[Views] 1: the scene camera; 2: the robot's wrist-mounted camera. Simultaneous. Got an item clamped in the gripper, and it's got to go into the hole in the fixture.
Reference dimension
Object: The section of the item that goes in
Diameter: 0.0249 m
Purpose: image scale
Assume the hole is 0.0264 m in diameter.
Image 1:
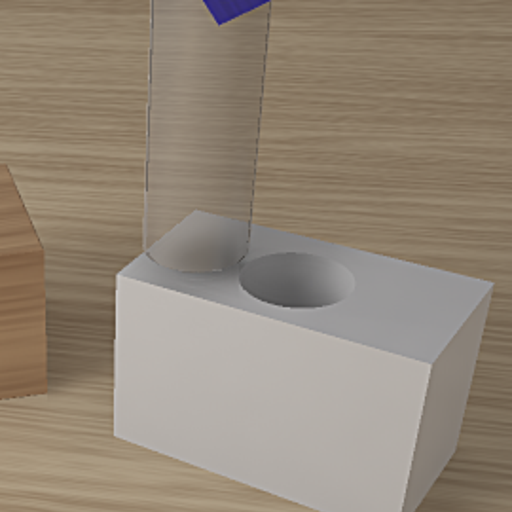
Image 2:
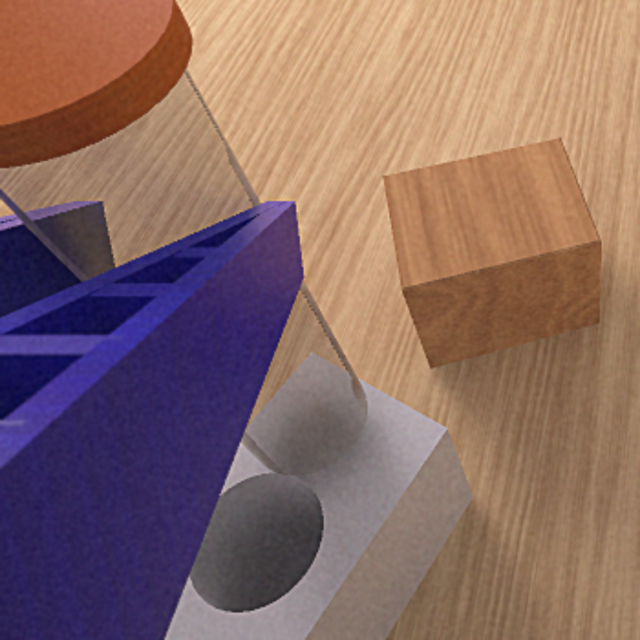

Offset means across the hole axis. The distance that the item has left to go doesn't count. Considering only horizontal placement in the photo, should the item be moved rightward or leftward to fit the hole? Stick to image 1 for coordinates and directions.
It should be moved rightward.
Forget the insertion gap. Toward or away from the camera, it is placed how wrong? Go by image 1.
Too far away from the camera
